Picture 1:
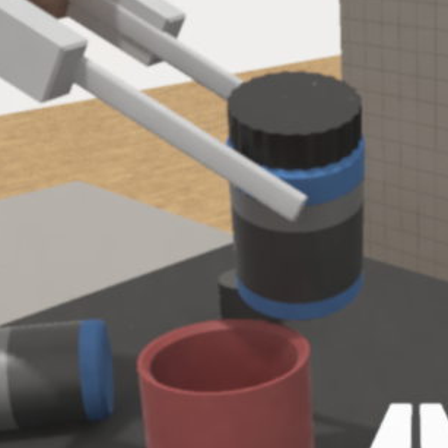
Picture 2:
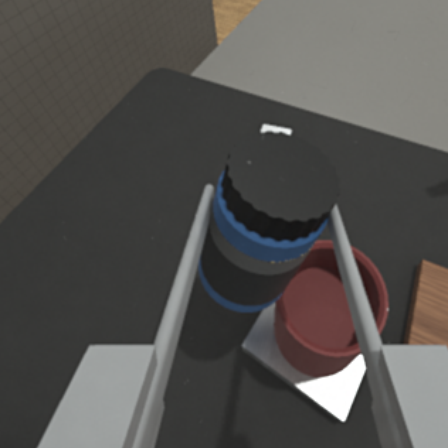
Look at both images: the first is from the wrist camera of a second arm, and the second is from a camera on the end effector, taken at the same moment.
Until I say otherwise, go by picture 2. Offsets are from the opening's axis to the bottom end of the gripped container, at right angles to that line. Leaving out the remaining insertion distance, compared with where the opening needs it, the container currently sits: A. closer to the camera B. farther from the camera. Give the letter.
B
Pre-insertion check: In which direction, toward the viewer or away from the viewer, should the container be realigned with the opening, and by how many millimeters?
Toward the viewer, 2.8 mm
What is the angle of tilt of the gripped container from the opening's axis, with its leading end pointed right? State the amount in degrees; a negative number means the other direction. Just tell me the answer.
-13
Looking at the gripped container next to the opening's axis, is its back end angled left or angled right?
right
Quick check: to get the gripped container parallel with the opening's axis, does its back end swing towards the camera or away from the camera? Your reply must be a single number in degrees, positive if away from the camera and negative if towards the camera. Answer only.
-9
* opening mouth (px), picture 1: [224, 353]
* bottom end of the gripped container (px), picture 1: [300, 283]
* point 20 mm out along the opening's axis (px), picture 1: [219, 294]
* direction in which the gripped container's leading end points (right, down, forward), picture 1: [-0.05, 0.80, 0.60]
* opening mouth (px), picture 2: [331, 292]
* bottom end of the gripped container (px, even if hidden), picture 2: [243, 267]
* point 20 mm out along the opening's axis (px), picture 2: [337, 277]
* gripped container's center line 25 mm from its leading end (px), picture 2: [255, 239]
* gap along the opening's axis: 8.1 mm
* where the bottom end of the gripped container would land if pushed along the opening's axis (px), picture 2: [244, 273]
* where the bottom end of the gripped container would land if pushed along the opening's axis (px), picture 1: [301, 305]
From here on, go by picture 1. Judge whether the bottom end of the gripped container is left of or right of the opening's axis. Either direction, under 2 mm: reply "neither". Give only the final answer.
right
